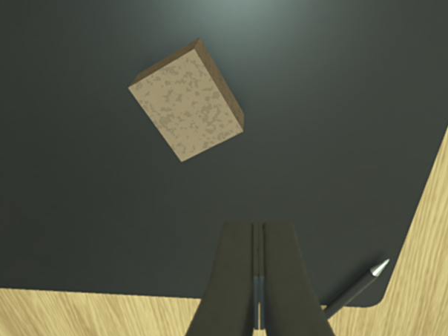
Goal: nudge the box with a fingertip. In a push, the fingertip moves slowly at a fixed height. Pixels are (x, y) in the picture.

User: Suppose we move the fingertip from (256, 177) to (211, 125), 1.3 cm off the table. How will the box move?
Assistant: It slides along with almost no turn.
